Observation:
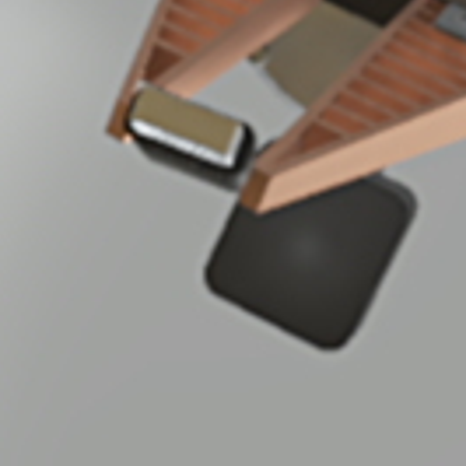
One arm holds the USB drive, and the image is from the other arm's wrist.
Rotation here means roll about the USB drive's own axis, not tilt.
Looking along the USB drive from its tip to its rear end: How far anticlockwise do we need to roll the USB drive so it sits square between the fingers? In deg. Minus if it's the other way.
-5.6
